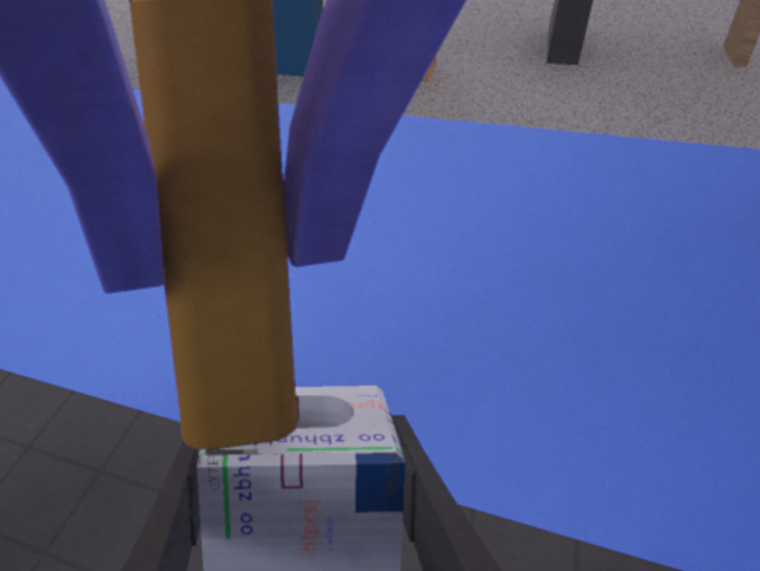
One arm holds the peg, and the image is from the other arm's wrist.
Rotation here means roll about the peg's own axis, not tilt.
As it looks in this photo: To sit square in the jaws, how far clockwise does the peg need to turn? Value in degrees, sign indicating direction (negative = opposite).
-7
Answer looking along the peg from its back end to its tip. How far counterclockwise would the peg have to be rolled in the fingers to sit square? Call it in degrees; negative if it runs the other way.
+7
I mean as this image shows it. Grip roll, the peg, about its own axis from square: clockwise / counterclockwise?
clockwise
